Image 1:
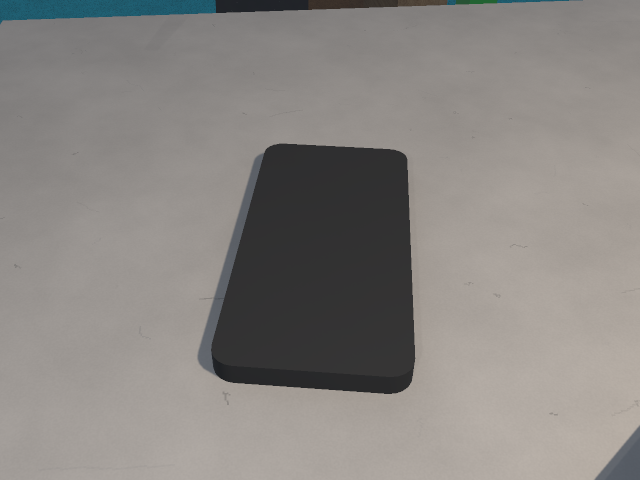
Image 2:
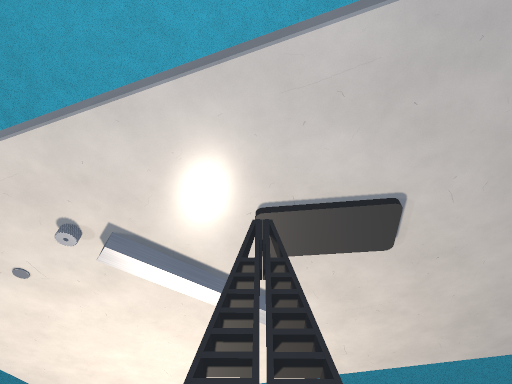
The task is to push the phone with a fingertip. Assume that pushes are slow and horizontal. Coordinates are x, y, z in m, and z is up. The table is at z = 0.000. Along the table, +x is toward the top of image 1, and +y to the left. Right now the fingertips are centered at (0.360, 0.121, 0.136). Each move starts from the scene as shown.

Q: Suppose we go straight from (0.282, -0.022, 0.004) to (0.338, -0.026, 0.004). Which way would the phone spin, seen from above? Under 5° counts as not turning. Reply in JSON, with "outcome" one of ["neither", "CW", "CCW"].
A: {"outcome": "neither"}

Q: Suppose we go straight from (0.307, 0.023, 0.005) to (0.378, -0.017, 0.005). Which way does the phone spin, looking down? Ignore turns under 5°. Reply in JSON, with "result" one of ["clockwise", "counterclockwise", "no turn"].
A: {"result": "no turn"}

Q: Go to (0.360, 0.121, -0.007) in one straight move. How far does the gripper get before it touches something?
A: About 0.137 m

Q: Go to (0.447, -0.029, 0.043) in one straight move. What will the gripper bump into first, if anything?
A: Nothing

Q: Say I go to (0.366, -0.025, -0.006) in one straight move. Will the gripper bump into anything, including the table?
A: Yes
